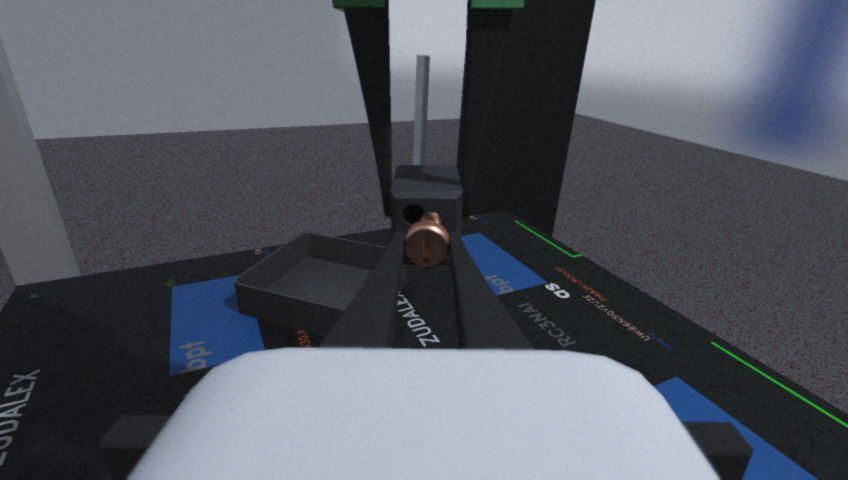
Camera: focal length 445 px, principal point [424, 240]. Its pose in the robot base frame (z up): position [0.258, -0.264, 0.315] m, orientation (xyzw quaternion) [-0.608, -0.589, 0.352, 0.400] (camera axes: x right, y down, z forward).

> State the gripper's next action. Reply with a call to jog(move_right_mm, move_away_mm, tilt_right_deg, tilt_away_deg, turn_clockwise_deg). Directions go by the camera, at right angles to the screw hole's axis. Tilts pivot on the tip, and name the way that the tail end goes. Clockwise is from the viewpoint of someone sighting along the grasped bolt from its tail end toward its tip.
jog(-6.4, -2.1, 3, 0, 0)

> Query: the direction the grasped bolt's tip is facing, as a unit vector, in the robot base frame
[-0.99, 0.13, -0.05]

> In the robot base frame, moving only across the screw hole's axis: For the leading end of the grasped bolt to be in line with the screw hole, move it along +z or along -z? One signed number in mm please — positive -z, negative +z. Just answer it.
-2.0

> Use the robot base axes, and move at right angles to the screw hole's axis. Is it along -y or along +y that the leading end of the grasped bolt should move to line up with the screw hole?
-y

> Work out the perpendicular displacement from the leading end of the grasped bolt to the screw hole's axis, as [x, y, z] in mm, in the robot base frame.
[-0.6, -6.3, 2.0]

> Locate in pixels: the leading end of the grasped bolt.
[430, 221]

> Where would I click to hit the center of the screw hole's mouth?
[414, 215]

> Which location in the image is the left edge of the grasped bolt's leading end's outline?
[420, 221]

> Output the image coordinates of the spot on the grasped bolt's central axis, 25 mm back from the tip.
[426, 247]

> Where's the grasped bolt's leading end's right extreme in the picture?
[440, 222]

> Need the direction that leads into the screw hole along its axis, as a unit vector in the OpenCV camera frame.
[0.01, -0.38, 0.92]

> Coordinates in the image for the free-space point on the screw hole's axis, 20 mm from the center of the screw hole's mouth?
[412, 235]

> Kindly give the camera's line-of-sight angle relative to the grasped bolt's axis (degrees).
20.2°

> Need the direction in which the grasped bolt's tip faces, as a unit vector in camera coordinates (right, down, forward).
[0.07, -0.38, 0.92]

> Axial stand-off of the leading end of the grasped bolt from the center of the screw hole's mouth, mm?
0.4 mm

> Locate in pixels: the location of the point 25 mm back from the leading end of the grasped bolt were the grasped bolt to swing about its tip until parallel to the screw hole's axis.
[430, 248]

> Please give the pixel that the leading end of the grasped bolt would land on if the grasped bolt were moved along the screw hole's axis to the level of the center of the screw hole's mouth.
[430, 221]
